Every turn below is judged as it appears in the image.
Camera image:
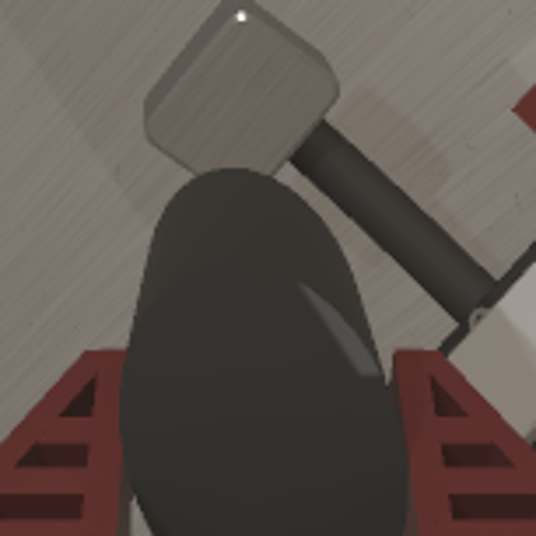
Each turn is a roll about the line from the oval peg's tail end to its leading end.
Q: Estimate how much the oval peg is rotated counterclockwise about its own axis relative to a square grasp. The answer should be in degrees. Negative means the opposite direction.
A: 16.7
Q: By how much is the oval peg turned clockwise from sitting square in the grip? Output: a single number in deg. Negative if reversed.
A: -16.7
